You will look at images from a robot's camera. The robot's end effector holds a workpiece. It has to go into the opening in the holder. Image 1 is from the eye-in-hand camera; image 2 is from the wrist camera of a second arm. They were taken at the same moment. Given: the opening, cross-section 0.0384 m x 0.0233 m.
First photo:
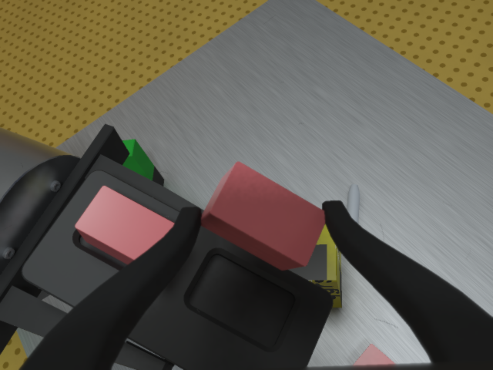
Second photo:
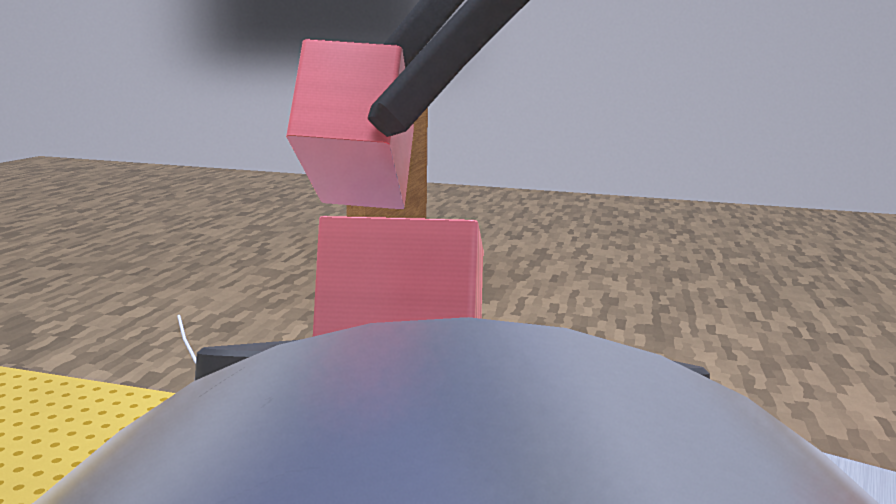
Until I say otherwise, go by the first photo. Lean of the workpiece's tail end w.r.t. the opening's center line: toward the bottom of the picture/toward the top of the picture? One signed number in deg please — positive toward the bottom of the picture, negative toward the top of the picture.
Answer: 7

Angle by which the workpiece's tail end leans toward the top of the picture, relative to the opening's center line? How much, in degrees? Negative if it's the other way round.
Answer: -7

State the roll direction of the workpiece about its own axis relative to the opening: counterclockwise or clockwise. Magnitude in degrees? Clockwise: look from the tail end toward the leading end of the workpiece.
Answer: 2° counterclockwise

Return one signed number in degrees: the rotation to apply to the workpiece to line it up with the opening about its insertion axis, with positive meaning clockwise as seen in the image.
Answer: 2

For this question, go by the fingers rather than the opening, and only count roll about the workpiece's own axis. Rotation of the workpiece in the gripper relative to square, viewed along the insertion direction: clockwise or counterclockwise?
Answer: Clockwise

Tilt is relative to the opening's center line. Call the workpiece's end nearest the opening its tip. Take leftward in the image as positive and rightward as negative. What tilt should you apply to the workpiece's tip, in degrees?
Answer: -9°

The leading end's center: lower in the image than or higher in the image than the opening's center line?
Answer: higher

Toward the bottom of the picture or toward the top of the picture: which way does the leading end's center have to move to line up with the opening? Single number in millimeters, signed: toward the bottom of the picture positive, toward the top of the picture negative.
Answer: 20.8

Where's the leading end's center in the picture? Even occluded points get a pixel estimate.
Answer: x=252, y=223

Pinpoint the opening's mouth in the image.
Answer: x=243, y=298

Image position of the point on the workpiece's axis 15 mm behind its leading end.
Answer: x=266, y=216

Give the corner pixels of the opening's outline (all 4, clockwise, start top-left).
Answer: x=214, y=249, x=298, y=295, x=273, y=349, x=185, y=301

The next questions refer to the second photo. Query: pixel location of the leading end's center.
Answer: x=351, y=176

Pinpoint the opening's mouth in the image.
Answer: x=439, y=338

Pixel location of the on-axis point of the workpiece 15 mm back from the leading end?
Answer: x=360, y=110

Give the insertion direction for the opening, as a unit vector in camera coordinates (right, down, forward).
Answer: [-0.04, 0.99, -0.10]

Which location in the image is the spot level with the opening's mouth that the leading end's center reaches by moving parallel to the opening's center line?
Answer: x=343, y=336

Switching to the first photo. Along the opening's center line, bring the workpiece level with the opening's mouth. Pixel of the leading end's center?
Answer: x=242, y=246
